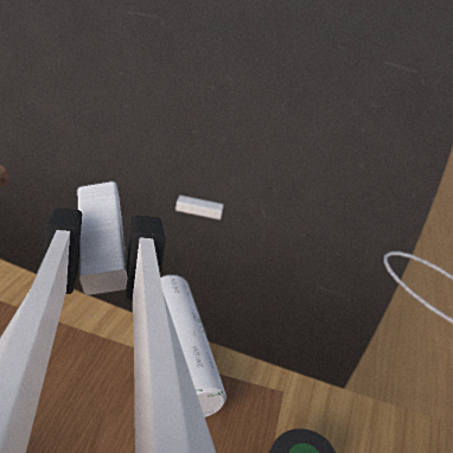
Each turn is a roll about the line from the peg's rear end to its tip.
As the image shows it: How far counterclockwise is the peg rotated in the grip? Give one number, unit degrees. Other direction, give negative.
13
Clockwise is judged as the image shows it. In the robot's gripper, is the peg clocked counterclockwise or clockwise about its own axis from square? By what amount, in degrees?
counterclockwise, 13°
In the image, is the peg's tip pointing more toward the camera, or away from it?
away
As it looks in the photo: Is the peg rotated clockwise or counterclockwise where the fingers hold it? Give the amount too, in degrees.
counterclockwise, 13°
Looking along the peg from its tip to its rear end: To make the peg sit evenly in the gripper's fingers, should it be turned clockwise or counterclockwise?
counterclockwise
